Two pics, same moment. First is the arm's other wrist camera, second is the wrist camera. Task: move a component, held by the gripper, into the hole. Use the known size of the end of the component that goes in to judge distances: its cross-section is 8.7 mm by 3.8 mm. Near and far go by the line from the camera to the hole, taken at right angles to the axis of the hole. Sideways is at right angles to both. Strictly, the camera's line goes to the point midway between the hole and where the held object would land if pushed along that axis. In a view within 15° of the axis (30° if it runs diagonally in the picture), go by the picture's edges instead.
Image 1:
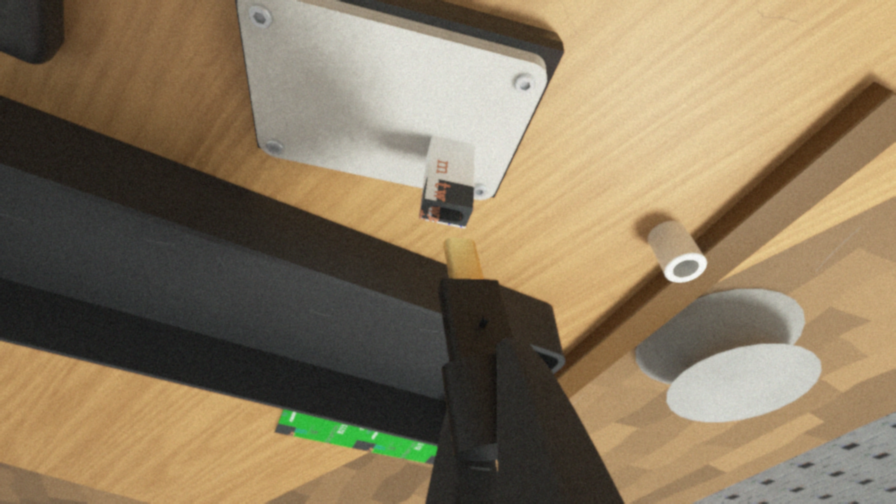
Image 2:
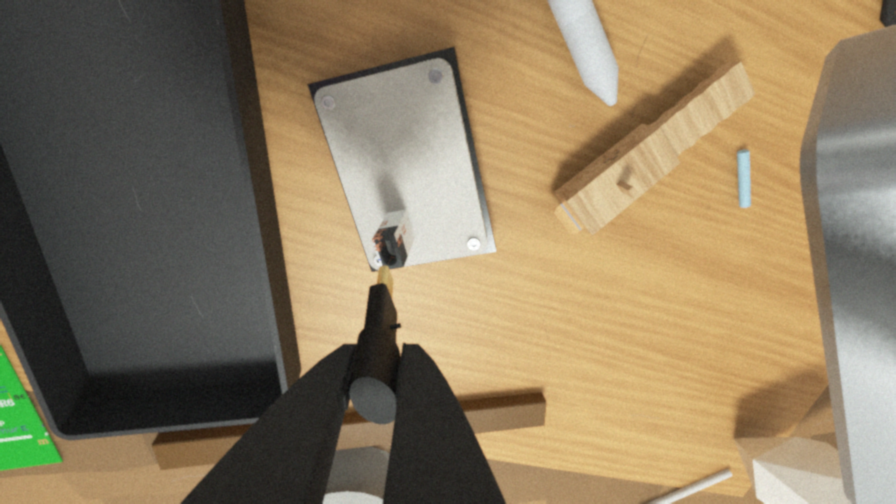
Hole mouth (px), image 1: (445, 214)
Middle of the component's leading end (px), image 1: (458, 242)
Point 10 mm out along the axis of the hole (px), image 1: (442, 244)
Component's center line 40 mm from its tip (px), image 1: (490, 387)
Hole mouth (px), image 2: (387, 253)
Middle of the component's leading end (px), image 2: (386, 274)
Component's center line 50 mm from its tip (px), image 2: (375, 394)
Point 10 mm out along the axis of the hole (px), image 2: (381, 265)
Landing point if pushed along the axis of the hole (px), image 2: (391, 263)
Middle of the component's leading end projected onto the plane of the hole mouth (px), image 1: (460, 217)

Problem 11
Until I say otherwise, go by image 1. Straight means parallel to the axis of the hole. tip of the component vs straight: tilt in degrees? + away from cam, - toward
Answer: +4°

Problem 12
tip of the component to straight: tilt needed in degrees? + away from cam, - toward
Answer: -4°

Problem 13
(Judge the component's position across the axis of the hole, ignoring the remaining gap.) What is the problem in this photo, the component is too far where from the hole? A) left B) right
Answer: B

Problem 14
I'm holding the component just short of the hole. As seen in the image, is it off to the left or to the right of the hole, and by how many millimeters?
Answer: To the right, 4.2 mm

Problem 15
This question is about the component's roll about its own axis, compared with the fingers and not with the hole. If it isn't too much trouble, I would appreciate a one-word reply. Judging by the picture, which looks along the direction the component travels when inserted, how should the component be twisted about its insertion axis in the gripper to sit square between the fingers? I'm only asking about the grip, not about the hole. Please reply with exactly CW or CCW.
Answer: CW

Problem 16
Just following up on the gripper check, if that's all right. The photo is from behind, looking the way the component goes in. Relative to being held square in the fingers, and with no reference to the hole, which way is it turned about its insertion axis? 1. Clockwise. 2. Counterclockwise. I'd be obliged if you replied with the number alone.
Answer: 2

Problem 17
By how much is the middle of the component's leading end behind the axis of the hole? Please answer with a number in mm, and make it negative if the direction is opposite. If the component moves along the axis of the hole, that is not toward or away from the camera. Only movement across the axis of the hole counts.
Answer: +0.8

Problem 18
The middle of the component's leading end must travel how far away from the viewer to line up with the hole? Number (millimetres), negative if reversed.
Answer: -0.8

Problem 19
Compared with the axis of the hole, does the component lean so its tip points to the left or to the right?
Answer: Left

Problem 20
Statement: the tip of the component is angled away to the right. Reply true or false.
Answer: false

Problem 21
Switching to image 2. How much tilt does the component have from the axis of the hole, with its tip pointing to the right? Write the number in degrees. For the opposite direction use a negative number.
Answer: -12
